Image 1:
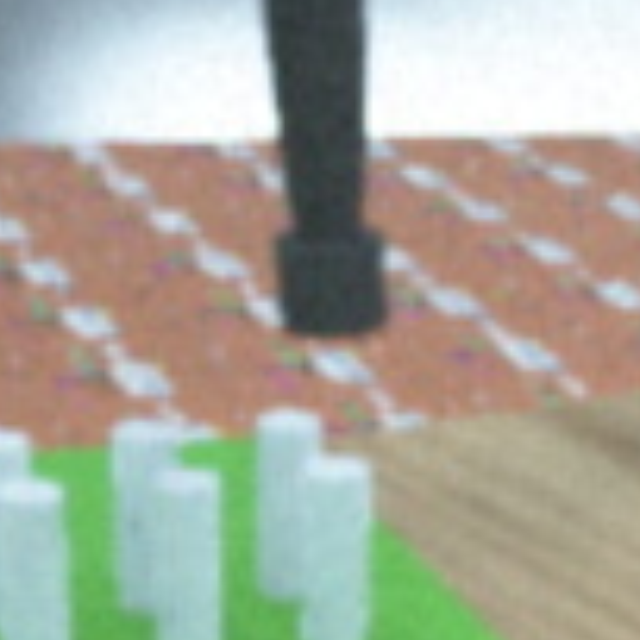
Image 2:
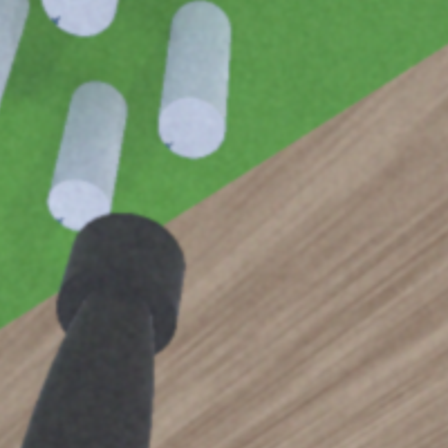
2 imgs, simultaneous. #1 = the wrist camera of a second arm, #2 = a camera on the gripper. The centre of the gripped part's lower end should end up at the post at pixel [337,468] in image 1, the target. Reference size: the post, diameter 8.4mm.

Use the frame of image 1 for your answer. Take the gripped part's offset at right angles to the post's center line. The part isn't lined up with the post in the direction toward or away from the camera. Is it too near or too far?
Too far
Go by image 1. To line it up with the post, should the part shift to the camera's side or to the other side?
the camera's side
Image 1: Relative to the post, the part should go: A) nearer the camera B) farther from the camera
A
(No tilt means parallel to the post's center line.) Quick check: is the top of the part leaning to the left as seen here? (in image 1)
Yes.
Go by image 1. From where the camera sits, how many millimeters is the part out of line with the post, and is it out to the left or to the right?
1 mm, to the left
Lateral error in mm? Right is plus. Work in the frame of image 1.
-1 mm
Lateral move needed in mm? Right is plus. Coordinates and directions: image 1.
1 mm
